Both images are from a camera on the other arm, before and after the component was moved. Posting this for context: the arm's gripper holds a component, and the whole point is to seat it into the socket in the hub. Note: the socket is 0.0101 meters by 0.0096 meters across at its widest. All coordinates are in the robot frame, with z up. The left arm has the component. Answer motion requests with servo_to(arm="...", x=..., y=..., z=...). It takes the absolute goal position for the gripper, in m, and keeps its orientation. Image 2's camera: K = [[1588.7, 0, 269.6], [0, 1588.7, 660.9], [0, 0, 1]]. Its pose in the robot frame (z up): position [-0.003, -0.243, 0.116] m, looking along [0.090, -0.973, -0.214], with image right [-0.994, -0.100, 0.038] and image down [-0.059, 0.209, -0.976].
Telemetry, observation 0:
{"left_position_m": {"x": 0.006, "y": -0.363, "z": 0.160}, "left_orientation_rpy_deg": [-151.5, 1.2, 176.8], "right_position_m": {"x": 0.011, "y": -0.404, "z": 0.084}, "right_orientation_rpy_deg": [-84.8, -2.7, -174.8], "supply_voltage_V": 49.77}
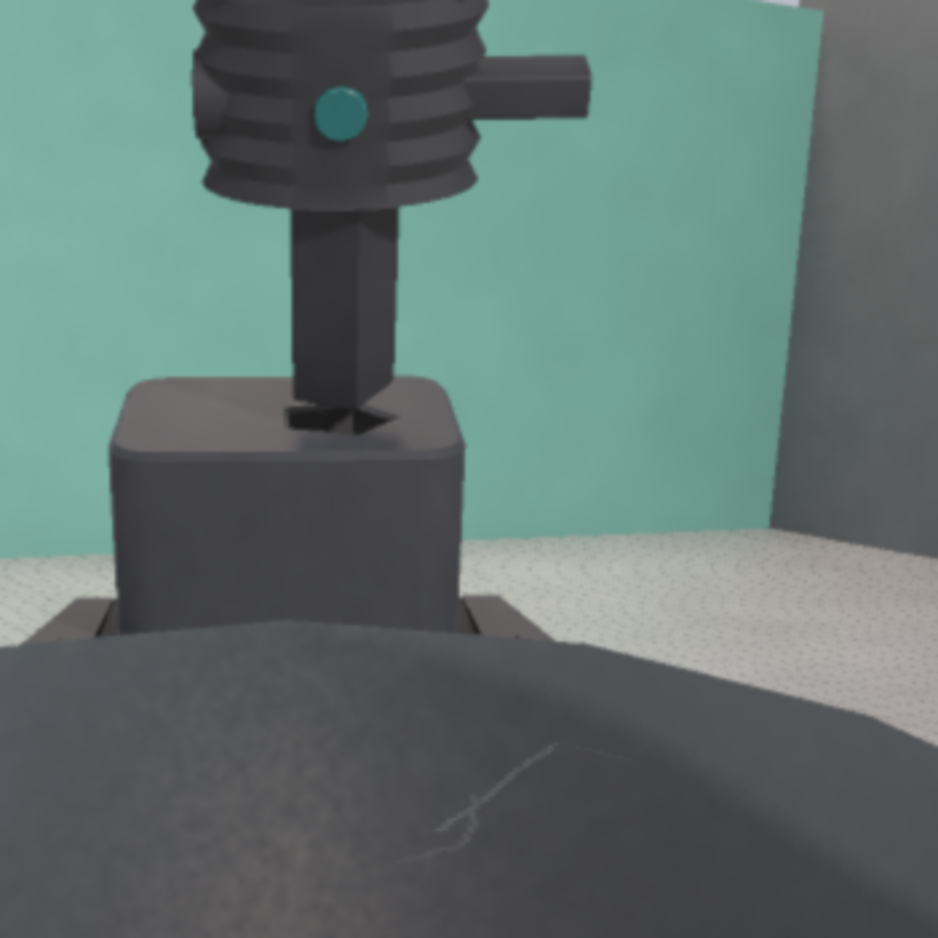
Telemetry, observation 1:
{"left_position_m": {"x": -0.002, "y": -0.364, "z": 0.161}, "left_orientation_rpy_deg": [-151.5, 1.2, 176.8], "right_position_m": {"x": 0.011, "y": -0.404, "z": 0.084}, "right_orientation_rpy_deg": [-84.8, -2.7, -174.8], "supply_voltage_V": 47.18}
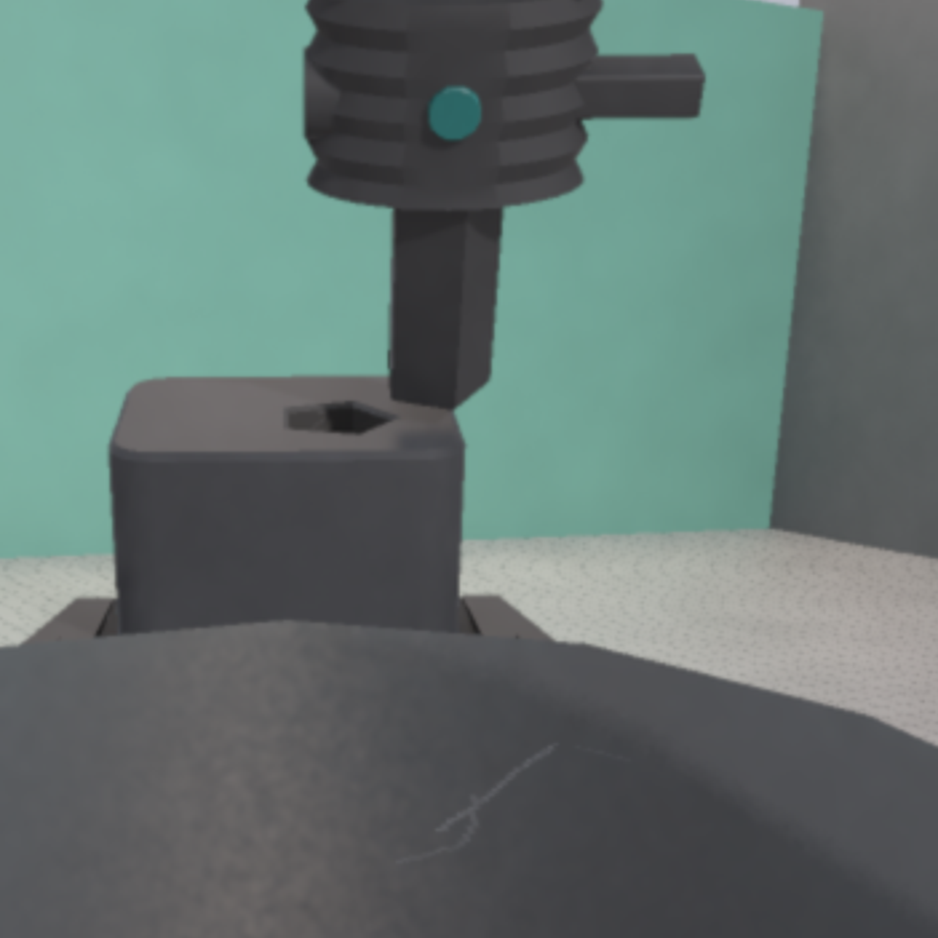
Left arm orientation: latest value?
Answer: [-151.5, 1.2, 176.8]
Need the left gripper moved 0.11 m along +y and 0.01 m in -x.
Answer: servo_to(arm="left", x=-0.012, y=-0.254, z=0.161)
